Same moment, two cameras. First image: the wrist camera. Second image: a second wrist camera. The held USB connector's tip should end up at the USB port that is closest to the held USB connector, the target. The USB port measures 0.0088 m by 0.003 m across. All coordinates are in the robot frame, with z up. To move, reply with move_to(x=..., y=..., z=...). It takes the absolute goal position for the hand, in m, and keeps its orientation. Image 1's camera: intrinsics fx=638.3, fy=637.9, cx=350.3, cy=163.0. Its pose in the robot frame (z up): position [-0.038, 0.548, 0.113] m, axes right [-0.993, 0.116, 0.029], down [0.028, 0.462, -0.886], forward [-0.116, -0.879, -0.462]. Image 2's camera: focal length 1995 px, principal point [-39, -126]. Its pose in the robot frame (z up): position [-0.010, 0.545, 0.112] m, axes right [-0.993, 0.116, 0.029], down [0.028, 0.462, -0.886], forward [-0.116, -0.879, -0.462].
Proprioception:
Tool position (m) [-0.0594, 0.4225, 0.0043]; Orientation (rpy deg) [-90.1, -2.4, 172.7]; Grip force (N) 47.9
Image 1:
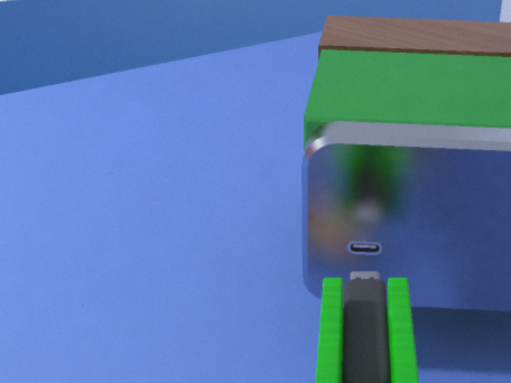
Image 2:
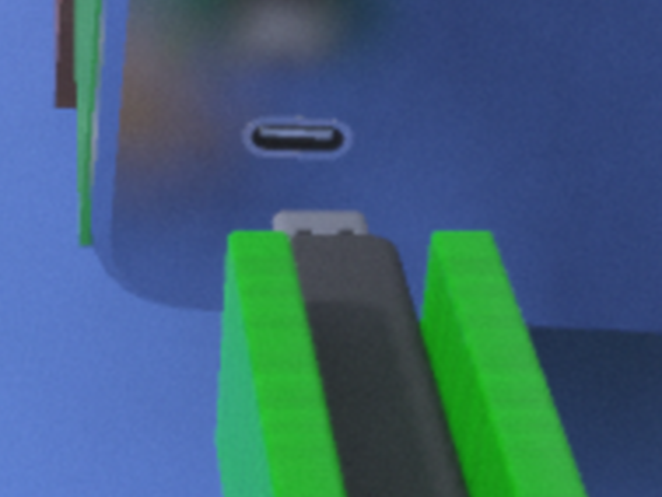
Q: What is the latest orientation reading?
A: [-90.1, -2.4, 172.7]
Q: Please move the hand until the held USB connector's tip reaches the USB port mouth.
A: move_to(x=-0.0612, y=0.4091, z=0.0038)
